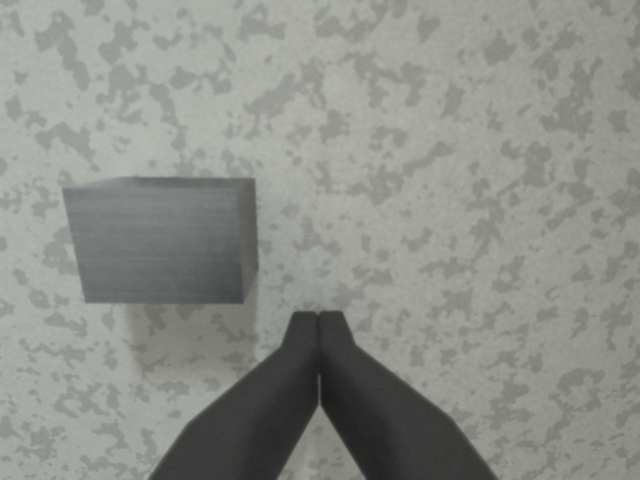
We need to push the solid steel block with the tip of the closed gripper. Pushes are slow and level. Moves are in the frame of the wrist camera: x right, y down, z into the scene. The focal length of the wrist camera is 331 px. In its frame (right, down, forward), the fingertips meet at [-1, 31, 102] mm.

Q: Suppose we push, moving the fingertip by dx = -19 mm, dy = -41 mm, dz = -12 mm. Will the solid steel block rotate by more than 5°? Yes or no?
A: Yes
